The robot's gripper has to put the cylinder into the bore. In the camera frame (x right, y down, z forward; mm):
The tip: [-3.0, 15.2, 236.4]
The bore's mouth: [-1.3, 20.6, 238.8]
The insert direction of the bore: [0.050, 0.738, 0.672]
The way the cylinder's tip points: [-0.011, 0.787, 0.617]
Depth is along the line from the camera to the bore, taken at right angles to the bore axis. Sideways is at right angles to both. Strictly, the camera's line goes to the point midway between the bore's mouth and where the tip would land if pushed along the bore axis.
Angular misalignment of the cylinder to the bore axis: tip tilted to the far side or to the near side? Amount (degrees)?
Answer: 4.0 deg to the near side
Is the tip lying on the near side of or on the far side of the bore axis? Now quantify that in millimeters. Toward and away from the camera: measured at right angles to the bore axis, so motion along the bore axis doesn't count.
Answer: 2.0 mm to the far side
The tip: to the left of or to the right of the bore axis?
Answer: Left
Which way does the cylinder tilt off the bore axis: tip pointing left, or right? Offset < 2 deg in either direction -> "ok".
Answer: Left
